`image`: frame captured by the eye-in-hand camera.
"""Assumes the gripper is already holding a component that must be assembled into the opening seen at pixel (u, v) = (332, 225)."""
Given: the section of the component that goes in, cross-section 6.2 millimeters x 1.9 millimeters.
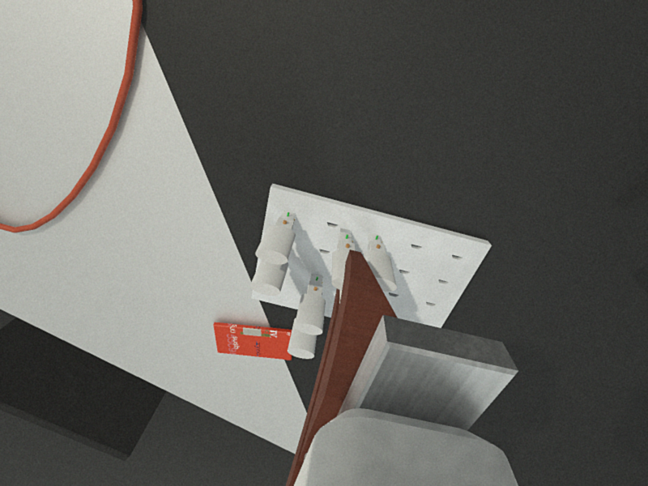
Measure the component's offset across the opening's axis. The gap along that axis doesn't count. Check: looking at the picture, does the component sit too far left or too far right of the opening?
Too far right
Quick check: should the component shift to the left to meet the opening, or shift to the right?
It should shift to the left.
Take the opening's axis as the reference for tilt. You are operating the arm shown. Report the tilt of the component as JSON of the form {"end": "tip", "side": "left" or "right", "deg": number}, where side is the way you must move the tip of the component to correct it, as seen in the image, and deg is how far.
{"end": "tip", "side": "right", "deg": 2}
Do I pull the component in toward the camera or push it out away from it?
Pull it in toward the camera, 2.4 mm.
